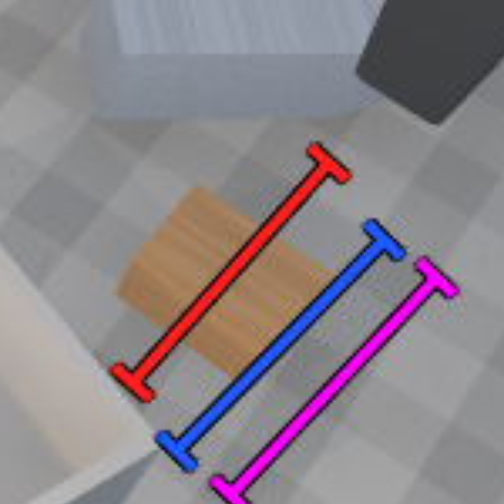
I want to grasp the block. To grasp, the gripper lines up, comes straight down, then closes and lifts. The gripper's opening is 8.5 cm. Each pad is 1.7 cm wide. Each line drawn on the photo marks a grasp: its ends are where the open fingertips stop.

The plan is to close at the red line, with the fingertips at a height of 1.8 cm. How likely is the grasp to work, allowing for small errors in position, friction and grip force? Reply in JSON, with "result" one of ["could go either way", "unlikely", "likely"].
{"result": "likely"}
